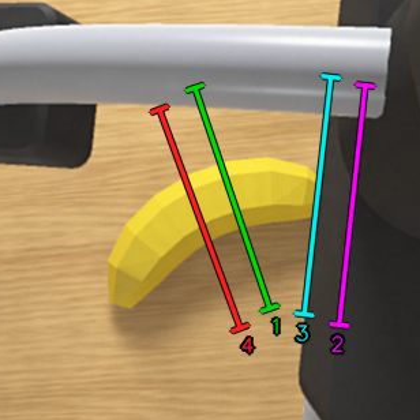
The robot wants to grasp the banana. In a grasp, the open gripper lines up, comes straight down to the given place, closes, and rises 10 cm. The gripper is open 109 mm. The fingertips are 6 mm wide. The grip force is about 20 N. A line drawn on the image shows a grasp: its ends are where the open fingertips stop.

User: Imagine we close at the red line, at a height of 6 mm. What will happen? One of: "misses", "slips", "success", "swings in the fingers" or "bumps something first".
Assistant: success
